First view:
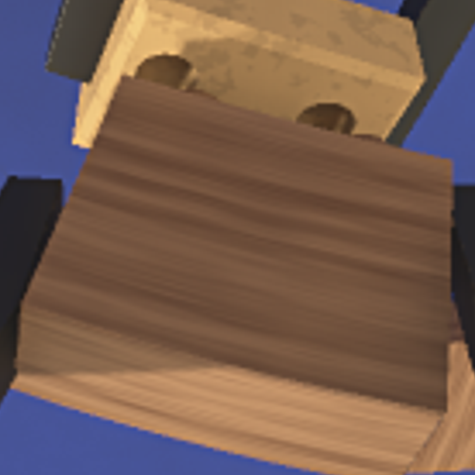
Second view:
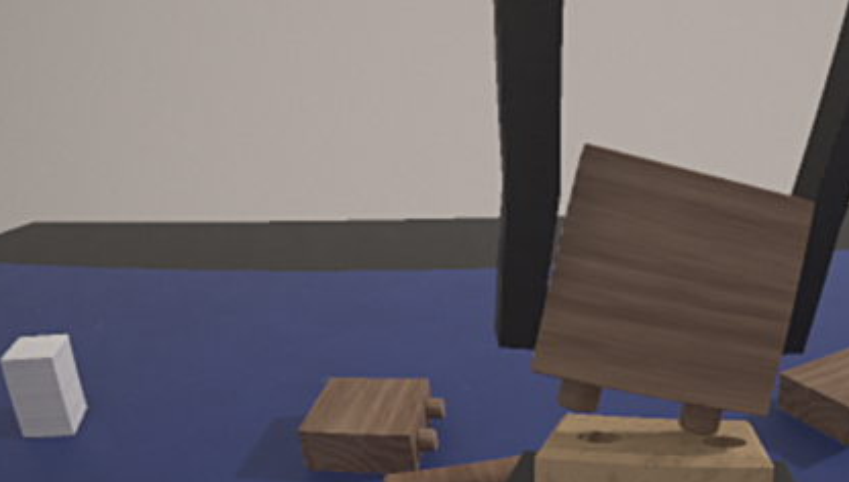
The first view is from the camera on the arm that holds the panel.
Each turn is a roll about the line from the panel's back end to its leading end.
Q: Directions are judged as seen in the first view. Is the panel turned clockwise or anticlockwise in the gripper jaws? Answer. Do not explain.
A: clockwise
